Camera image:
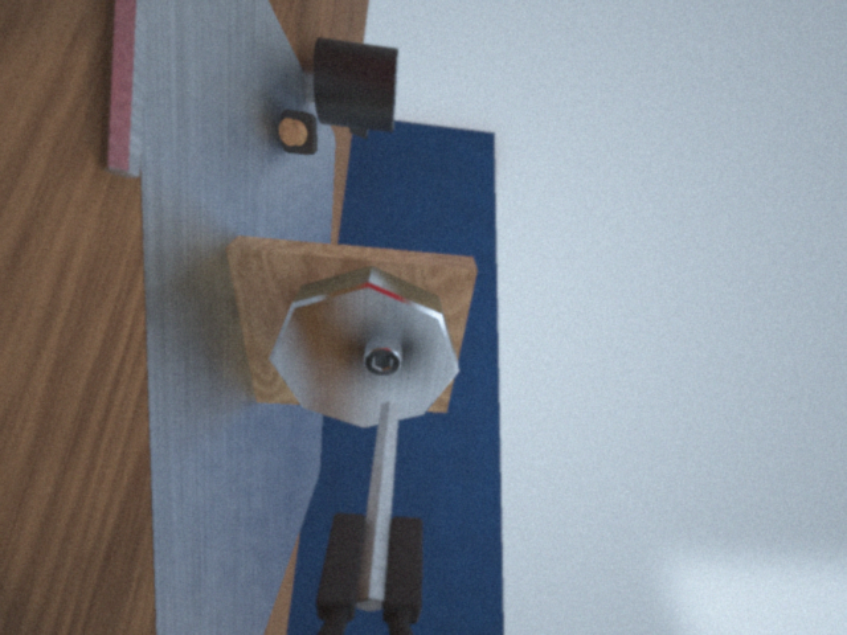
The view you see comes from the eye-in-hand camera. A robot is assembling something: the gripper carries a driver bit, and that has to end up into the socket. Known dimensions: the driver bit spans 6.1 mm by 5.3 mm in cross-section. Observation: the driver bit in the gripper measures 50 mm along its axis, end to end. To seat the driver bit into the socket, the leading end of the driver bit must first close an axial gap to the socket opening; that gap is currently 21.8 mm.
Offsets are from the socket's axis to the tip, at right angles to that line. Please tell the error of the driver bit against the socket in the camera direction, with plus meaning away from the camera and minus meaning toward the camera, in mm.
-1 mm
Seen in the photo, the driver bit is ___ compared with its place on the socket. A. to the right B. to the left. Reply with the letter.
A
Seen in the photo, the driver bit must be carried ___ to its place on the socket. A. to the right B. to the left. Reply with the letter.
B
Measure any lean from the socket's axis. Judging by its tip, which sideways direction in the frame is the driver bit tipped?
Right
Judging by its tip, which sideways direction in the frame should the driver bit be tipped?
Left
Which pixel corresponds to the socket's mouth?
[382, 362]
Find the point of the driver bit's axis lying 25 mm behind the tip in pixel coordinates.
[382, 483]
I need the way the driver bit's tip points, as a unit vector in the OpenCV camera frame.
[0.00, -0.55, 0.83]
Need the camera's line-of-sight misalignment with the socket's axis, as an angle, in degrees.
41
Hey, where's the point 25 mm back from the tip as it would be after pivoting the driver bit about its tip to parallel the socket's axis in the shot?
[385, 483]
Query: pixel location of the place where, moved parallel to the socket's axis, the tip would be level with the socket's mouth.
[392, 360]
